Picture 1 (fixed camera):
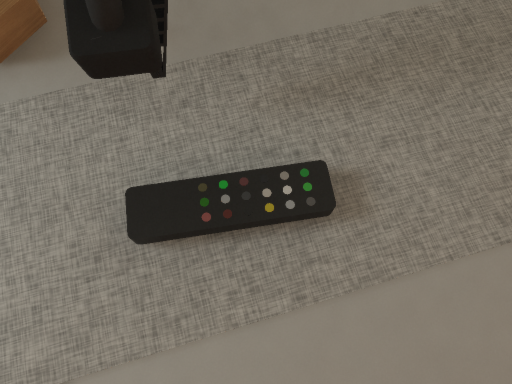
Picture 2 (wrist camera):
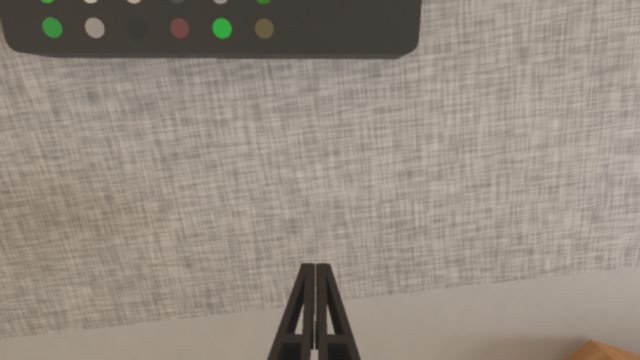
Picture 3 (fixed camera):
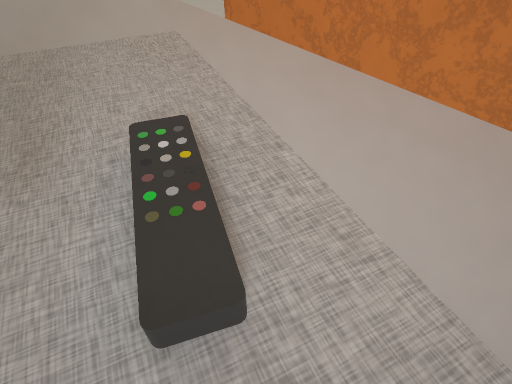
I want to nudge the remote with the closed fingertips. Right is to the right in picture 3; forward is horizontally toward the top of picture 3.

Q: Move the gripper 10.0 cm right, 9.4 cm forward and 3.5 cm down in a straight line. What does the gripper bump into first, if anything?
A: The remote
